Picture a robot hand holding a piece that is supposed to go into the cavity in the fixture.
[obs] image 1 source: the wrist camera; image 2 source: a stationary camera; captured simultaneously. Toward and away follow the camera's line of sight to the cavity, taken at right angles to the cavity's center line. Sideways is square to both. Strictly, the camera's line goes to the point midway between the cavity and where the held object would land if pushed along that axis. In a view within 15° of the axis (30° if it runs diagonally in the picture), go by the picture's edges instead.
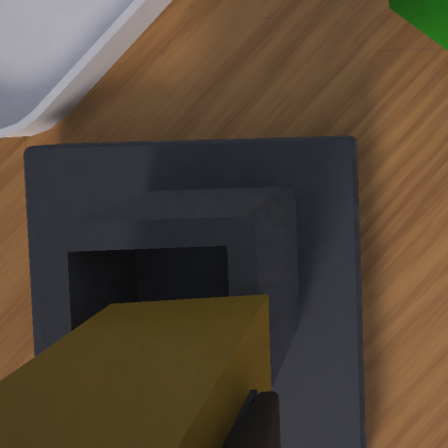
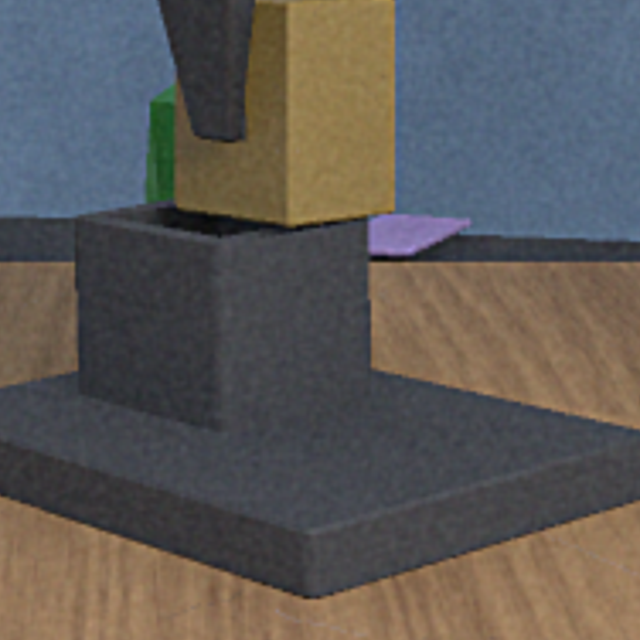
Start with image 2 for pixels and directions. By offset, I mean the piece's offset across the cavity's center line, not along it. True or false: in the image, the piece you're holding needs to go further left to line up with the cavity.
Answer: True
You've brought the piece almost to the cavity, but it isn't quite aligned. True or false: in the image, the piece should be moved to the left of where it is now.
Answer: True
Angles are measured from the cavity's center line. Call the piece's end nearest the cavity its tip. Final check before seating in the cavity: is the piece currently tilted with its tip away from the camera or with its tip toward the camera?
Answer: It is tilted with its tip 3° toward the camera.
